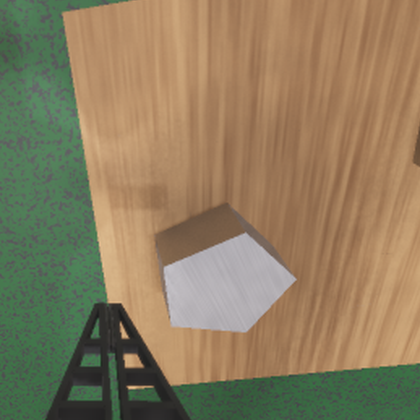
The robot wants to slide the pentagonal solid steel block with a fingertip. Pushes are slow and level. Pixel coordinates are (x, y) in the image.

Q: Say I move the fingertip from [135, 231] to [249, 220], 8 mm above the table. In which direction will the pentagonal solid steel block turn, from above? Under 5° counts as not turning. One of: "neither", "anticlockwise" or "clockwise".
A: clockwise
